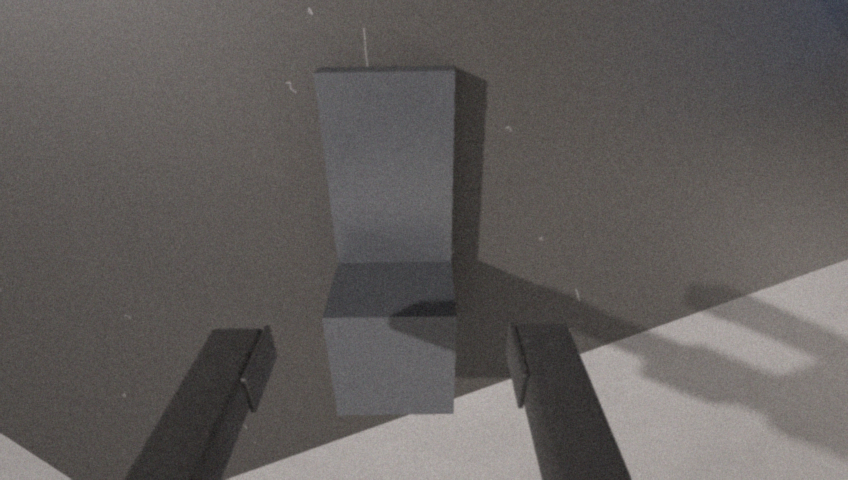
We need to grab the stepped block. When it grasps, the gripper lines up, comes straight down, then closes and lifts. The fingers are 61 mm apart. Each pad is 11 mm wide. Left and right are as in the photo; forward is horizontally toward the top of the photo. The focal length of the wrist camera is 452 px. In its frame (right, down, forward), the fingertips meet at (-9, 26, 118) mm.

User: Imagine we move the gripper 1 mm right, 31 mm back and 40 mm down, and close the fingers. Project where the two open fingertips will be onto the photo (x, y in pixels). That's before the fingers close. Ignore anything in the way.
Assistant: (319, 328) and (483, 325)

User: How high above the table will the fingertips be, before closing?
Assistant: 39 mm

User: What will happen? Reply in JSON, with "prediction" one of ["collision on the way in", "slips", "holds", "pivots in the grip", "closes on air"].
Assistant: {"prediction": "holds"}

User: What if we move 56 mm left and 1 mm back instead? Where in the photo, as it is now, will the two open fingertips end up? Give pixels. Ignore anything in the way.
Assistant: (60, 344) and (292, 340)

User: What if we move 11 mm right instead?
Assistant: (317, 340) and (550, 336)

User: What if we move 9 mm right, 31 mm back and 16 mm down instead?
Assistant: (330, 377) and (516, 374)

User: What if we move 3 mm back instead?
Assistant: (276, 349) and (505, 346)
